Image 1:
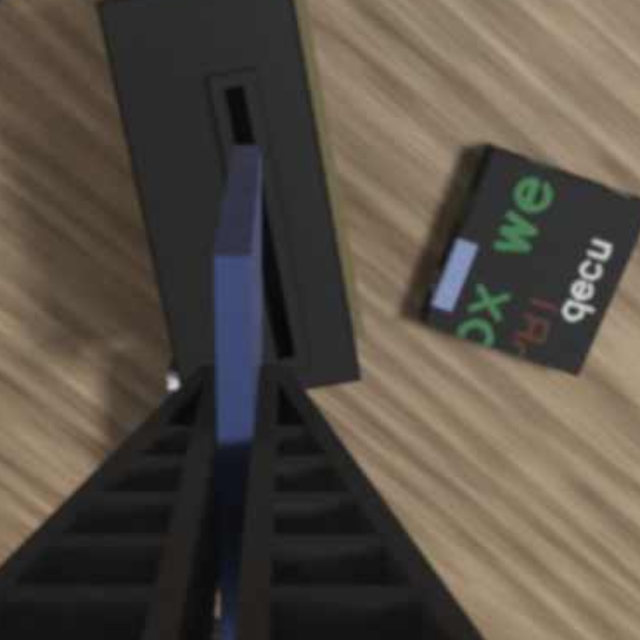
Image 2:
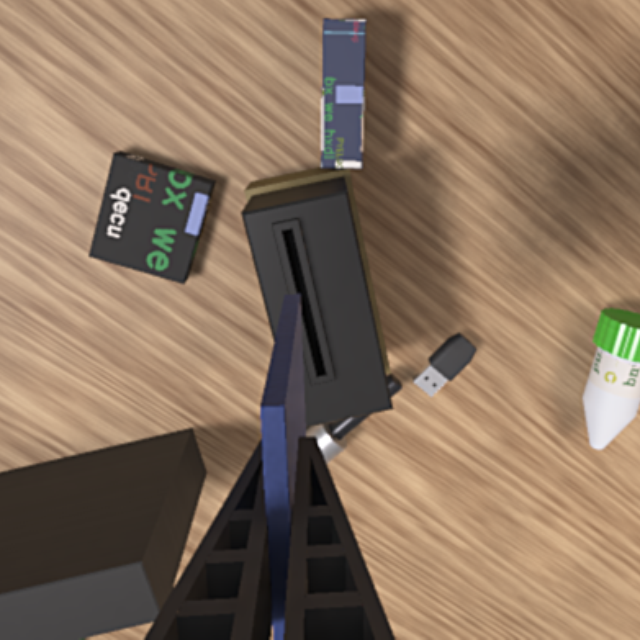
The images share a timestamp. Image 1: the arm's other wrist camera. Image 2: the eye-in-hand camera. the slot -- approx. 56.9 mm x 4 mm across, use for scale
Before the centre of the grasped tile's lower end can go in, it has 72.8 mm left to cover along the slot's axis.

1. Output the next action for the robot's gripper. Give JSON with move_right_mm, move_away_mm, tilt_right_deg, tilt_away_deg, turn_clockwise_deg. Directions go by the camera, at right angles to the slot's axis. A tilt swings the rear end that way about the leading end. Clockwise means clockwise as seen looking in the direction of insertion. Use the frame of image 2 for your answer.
{"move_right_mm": 0.1, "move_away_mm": 0.1, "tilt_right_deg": 1, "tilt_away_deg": 2, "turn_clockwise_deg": -10}
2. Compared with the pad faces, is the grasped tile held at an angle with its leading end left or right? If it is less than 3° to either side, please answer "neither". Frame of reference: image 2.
neither
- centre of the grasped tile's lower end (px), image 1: (249, 336)
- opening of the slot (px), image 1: (260, 226)
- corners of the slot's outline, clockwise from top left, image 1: (223, 88), (243, 84), (296, 357), (276, 360)
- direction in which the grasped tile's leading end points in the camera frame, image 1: [-0.01, -0.29, 0.96]
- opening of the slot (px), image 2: (304, 305)
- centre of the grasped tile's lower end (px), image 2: (297, 404)
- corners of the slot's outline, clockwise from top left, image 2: (281, 230), (292, 228), (327, 375), (316, 377)
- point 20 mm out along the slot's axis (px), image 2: (303, 325)
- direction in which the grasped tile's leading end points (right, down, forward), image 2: [-0.05, -0.22, 0.98]
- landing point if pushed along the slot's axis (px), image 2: (304, 304)
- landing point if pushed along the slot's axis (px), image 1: (261, 227)
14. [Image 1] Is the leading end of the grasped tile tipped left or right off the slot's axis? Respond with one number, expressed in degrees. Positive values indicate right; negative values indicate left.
0
